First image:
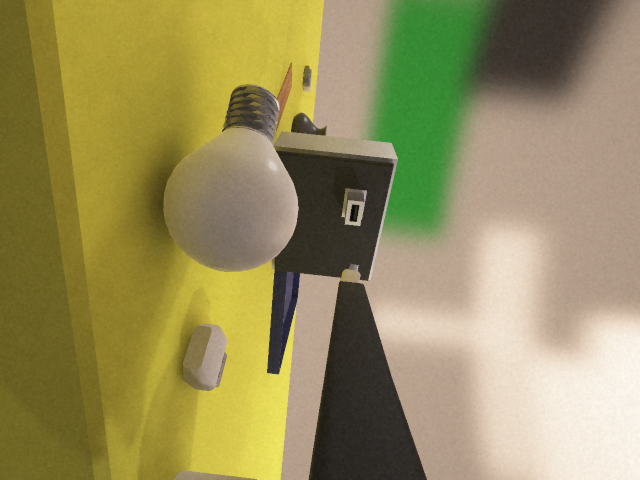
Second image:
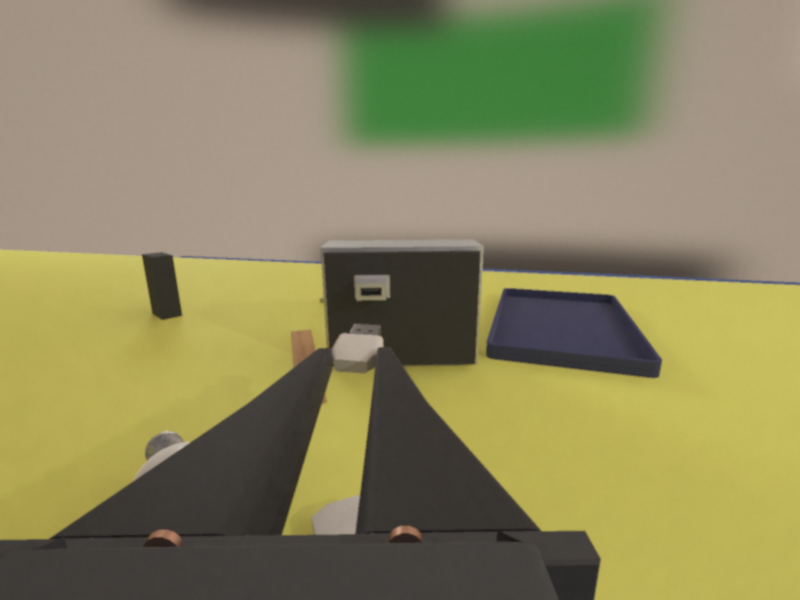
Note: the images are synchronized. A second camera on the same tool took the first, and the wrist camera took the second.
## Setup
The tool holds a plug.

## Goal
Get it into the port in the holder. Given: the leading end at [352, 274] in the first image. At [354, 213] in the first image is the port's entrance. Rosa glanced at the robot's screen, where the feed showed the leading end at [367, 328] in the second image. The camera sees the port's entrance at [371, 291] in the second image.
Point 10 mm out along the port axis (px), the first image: [354, 221]
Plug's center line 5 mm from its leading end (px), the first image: [351, 279]
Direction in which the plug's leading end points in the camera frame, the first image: [0.21, -0.38, 0.90]
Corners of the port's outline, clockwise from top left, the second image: [360, 287], [381, 287], [381, 295], [360, 295]
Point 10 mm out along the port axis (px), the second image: [370, 296]
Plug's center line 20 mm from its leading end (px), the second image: [356, 352]
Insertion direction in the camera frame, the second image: [-0.01, -0.27, 0.96]
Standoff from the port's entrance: 60.3 mm
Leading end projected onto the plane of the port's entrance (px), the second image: [374, 294]
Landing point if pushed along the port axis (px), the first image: [351, 215]
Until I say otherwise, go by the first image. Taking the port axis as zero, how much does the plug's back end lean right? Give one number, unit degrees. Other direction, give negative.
-7
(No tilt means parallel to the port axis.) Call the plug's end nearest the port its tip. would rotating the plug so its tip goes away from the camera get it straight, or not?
no
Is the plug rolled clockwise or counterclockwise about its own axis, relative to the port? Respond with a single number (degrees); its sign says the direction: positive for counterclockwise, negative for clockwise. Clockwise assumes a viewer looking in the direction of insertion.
0
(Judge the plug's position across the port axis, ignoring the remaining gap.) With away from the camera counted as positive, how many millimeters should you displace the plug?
-1.5 mm
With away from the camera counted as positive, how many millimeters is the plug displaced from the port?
1.5 mm
